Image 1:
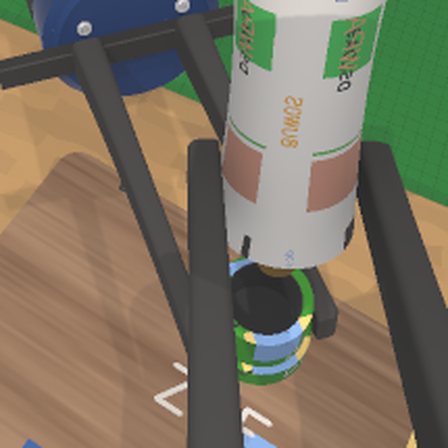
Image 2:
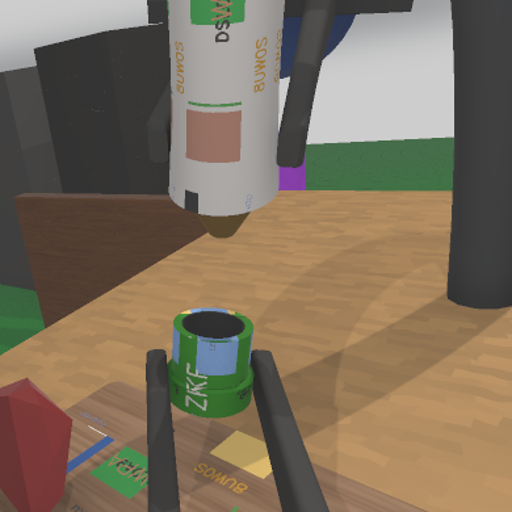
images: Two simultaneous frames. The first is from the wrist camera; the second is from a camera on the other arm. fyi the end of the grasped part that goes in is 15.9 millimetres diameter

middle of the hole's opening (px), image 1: (264, 297)
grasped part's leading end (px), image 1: (276, 263)
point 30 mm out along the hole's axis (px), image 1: (277, 239)
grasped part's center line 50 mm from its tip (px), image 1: (300, 64)
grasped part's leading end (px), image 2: (222, 230)
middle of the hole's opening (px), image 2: (213, 324)
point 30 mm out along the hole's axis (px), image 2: (220, 222)
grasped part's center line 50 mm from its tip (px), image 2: (224, 34)
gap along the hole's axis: 27 mm
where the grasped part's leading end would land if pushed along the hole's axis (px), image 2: (215, 318)
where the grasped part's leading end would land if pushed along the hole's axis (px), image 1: (264, 312)

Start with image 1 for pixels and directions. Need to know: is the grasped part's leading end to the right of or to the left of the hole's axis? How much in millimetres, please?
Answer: right, 1 mm

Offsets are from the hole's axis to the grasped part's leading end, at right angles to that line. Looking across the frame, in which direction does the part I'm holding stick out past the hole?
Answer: To the right.

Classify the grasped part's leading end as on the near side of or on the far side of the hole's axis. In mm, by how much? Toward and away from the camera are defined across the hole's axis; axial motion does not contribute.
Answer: near side, 4 mm

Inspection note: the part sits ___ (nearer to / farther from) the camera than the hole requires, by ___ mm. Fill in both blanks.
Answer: Nearer to, 4 mm

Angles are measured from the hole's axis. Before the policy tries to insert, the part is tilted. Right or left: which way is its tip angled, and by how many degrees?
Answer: Right, 4 degrees

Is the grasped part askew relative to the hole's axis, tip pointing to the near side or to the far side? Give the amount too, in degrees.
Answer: near side, 18°

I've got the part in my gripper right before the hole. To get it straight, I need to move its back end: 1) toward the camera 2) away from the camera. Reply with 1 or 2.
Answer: 1
